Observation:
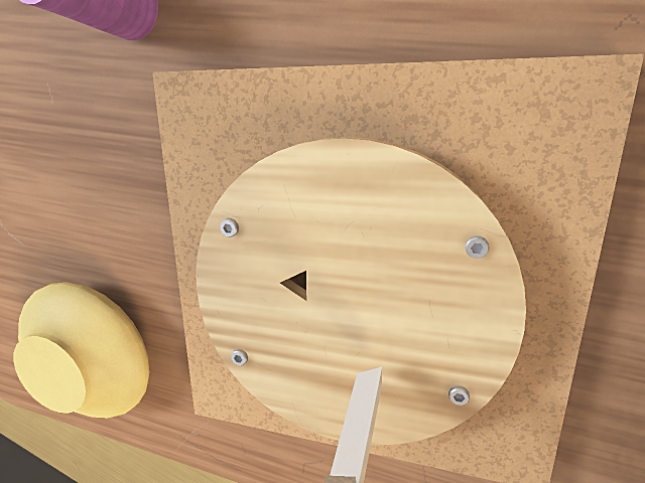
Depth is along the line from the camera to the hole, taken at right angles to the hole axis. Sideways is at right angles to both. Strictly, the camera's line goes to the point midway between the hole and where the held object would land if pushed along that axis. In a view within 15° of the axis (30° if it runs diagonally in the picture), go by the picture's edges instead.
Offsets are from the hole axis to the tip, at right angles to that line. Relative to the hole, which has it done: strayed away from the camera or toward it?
away

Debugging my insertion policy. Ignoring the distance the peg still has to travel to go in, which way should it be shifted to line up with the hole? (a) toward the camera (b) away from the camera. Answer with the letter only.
a

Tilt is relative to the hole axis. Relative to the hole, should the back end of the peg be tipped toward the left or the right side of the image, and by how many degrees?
Toward the left side, 4 degrees

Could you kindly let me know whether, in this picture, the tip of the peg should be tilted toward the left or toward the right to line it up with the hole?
The tip should be tilted toward the right.

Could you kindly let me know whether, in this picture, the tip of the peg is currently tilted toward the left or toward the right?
The tip is tilted toward the left.

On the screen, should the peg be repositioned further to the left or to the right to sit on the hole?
It should be repositioned further to the left.

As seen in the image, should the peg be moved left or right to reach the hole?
Left

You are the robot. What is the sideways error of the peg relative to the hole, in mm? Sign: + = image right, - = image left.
+32.4 mm

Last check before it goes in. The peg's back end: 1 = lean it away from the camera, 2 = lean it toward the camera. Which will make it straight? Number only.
2

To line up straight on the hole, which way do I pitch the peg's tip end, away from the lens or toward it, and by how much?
Away from the lens, 9°

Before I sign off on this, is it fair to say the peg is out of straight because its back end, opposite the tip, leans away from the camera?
Yes
